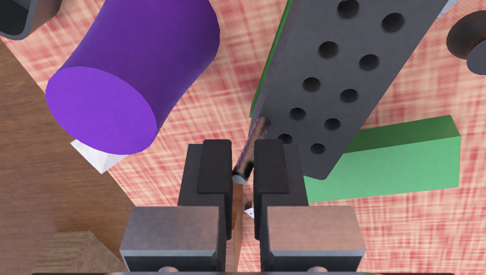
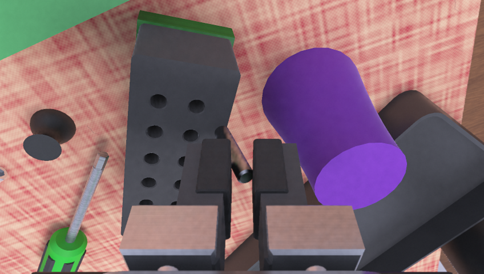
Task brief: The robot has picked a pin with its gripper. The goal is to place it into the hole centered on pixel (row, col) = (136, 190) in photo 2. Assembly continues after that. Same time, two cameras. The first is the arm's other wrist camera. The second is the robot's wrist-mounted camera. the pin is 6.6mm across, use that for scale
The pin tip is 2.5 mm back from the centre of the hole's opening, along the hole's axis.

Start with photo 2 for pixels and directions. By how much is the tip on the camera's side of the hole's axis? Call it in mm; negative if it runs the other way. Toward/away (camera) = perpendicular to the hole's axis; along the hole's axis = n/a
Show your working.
Photo 2: tip at (221, 131), hole at (190, 136)
Photo 1: tip at (264, 121), hole at (297, 114)
Let g be the gap along the axis, d the offset away from photo 2's camera, and s the offset to the right in photo 2
s ≈ 13.4 mm
In photo 2 it looks -1.7 mm out along the axis: 0.61 g + 0.79 d - 0.06 s = -1.7
In photo 1 it looks 3.3 mm out along the axis: 0.63 g - 0.78 d - 0.05 s = 3.3
Solving: g = 2.5 mm, d = -3.1 mm
Final answer: 3.1
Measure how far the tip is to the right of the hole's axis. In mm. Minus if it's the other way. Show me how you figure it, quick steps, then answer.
Tip at (221, 131), hole at (190, 136)
Gap along the axis ≈ 2.5 mm
Pushed straight in, it lands at (220, 127)
Its miss has a component of 30.5 px to the right
Scale that way ≈ 2.28 px/mm
Offset = 30.5 / 2.28 = 13.4 mm
Final answer: 13.4
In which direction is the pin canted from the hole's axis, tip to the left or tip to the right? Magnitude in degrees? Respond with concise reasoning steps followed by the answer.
Tip at (221, 131)
30 mm back along its center line: (244, 174)
If it were straight, that would be at (229, 180)
The difference has a component of 15.9 px to the right
At about 2.73 px/mm, that's 15.9 / 2.73 = 5.8 mm
Its tail end leans asin(5.8 / 30) = 11° that way, so its tip points to the left
Final answer: 11° left
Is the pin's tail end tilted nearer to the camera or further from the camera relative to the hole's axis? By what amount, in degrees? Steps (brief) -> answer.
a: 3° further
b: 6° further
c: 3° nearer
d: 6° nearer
Tip at (221, 131)
30 mm back along its center line: (244, 174)
If it were straight, that would be at (229, 180)
The difference has a component of 3.1 px nearer to the camera
At about 1.94 px/mm, that's 3.1 / 1.94 = 1.6 mm
Its tail end leans asin(1.6 / 30) = 3° that way, so its tip points further from the camera
Final answer: c
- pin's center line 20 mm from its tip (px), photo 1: (249, 155)
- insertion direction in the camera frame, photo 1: [0.14, -0.68, 0.72]
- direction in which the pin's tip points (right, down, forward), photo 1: [0.33, -0.68, 0.65]
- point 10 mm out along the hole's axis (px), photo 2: (191, 150)
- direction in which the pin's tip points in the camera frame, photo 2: [-0.33, -0.54, 0.77]
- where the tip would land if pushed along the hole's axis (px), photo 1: (264, 117)
